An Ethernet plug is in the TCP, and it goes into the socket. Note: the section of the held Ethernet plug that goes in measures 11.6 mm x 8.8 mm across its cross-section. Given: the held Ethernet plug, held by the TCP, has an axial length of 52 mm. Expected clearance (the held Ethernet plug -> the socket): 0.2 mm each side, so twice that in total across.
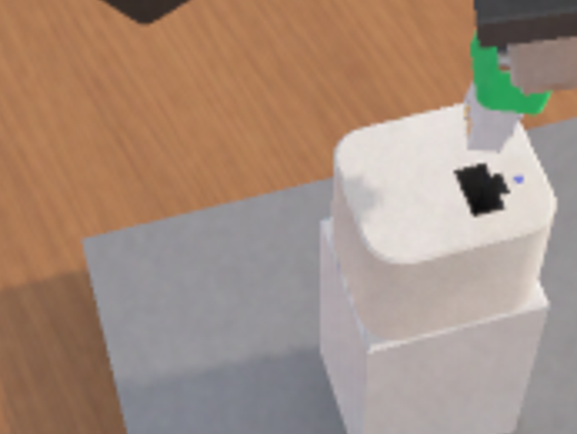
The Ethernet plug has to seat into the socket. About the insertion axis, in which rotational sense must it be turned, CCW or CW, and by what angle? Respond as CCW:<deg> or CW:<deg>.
CCW:16

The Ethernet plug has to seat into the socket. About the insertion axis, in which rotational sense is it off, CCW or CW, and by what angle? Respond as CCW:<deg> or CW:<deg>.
CW:16

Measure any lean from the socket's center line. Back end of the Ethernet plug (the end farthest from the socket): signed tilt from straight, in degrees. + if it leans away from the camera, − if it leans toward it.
5°

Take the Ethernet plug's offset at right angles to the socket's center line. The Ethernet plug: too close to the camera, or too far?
Too far

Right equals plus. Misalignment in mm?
-1.6 mm

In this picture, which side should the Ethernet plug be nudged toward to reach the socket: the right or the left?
It should be nudged toward the right.

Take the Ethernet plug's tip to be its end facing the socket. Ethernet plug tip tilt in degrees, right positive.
-11

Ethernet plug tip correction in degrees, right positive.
11

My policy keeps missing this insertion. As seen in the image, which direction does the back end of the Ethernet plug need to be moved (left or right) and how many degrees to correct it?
Left, 11 degrees
